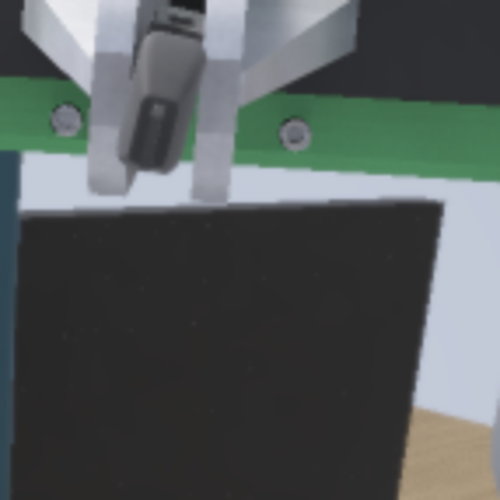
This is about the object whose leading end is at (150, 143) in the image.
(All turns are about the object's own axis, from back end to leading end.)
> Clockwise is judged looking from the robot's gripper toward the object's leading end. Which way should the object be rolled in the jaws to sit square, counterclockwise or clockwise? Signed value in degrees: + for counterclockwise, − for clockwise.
-9.9
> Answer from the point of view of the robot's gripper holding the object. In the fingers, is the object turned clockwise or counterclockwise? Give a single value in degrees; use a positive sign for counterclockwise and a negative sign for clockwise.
9.9
